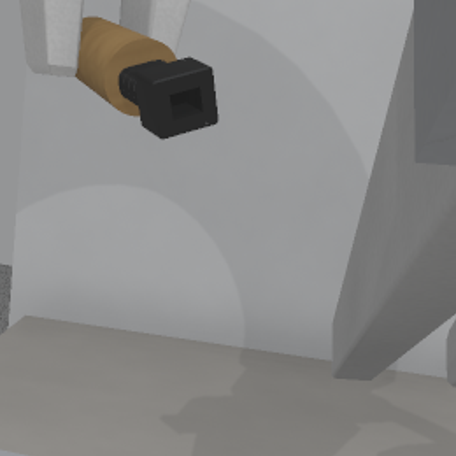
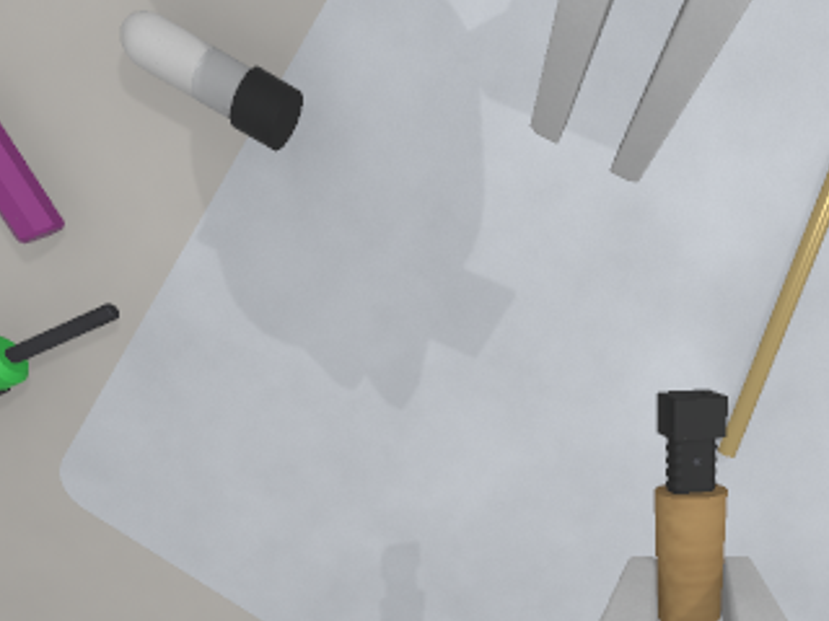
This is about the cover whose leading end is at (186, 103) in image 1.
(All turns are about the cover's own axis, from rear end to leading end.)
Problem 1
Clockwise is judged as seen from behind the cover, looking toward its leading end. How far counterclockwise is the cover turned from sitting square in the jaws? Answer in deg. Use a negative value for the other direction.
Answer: -20
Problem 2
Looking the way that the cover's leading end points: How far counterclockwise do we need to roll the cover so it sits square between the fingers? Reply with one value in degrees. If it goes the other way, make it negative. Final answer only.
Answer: 20
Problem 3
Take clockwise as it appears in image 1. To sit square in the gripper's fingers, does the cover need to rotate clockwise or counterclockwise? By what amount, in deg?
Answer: clockwise, 20 degrees
